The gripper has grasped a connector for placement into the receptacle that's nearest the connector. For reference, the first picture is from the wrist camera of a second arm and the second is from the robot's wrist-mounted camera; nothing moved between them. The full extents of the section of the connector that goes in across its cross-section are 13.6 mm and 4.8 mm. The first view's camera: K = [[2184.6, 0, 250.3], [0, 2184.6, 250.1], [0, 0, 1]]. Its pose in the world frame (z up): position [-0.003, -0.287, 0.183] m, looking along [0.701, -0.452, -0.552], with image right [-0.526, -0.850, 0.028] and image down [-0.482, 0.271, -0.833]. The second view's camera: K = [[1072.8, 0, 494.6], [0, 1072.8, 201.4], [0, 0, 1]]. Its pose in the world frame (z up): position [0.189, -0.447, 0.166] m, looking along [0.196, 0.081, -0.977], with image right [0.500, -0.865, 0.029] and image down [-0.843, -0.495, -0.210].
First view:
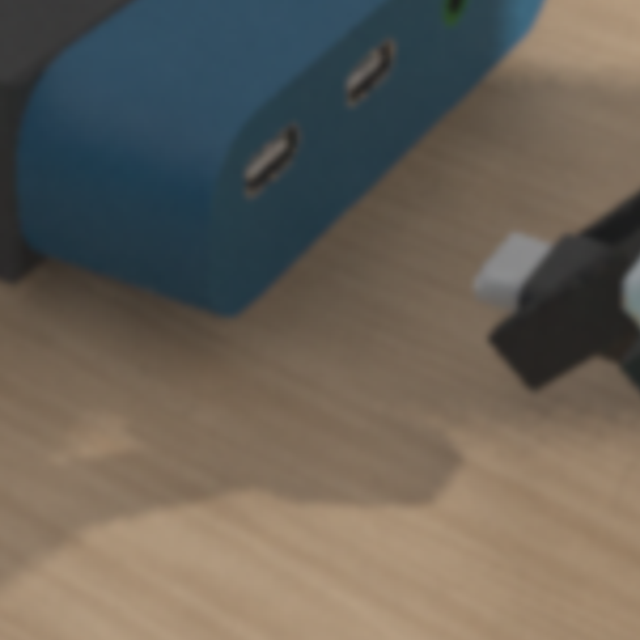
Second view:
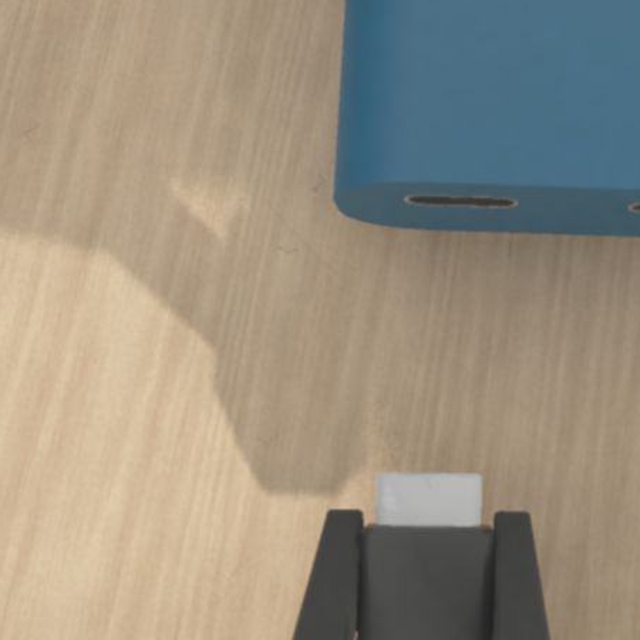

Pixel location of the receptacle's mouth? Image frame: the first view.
[272, 160]
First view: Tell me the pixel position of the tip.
[494, 266]
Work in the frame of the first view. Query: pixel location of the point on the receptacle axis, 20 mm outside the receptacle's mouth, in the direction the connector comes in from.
[400, 201]
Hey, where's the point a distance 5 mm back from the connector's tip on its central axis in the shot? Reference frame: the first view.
[529, 277]
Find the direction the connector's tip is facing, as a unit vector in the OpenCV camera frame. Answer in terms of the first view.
[-0.87, -0.29, 0.39]
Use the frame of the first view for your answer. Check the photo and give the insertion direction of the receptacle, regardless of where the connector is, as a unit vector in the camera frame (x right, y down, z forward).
[-0.87, -0.29, 0.40]
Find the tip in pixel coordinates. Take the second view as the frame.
[429, 473]
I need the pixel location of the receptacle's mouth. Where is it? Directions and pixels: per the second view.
[461, 201]
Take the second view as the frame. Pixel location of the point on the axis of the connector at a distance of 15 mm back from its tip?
[426, 595]
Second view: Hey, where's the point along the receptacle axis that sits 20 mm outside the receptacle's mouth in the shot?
[455, 350]
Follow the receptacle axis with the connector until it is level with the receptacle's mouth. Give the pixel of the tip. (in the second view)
[440, 205]
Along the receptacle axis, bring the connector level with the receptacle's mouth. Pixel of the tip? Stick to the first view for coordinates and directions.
[261, 189]
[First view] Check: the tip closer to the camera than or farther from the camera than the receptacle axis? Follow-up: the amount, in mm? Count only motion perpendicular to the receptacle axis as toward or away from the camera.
closer, 0.4 mm
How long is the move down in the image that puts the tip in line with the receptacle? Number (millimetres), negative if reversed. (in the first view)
-4.4
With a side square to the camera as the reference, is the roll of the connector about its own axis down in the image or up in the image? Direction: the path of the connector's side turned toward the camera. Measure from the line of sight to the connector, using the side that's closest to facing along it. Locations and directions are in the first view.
down
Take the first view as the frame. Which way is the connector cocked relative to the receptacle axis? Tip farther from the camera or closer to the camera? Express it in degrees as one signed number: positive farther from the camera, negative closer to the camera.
-1
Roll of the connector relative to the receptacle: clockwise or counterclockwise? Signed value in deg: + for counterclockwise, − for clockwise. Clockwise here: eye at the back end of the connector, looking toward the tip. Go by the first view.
0
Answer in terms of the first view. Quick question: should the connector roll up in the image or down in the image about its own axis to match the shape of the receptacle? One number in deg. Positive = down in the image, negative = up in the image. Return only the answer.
0
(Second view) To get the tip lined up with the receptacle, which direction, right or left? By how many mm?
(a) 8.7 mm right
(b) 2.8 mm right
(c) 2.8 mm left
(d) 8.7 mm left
b
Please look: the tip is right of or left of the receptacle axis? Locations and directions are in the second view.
left
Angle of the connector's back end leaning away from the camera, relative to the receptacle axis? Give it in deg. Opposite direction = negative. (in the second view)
0
